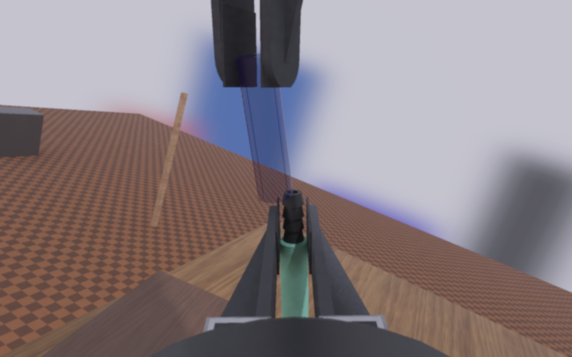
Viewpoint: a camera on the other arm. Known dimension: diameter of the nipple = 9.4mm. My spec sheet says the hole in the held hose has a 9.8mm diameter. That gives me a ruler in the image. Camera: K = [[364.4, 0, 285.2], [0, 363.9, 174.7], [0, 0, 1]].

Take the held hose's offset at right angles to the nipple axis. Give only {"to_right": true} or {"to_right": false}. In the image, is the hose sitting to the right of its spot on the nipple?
{"to_right": false}

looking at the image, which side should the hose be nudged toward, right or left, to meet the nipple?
right

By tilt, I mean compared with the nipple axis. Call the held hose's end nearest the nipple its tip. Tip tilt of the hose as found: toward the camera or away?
As found, the tip is tilted 7° away from the camera.

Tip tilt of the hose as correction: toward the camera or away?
As correction, the tip should be tilted 7° toward the camera.

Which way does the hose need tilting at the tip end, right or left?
Left

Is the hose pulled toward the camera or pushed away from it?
pulled
